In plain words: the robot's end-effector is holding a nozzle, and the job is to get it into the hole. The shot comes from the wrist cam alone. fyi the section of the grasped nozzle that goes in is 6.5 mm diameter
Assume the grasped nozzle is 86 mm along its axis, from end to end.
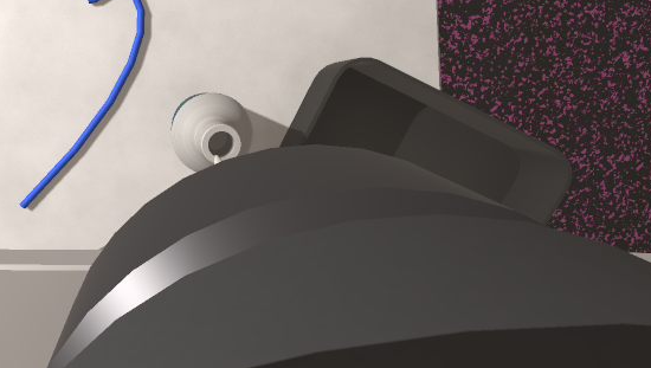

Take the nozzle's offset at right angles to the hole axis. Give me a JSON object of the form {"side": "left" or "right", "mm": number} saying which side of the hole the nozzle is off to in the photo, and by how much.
{"side": "left", "mm": 5.3}
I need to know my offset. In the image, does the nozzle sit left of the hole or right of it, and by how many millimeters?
Left of it, 5.3 mm
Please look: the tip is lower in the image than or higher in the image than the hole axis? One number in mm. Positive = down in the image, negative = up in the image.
+0.6
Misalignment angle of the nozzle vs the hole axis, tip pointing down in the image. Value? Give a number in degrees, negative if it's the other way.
-4.2
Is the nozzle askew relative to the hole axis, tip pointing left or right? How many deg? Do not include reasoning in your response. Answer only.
right, 0.1 deg
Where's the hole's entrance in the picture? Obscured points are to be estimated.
(221, 144)
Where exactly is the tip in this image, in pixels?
(216, 156)
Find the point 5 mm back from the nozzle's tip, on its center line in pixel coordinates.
(217, 159)
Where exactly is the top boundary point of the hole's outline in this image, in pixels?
(221, 131)
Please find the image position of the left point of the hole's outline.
(208, 144)
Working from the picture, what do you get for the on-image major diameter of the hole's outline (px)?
27 px
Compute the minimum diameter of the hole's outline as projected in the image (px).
26 px
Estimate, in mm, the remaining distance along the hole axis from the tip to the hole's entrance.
Unclear from nearly end-on: probably 33 to 56 mm. A look from the side would settle it.
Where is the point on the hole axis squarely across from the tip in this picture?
(231, 155)
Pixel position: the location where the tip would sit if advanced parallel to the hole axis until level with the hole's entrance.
(209, 146)
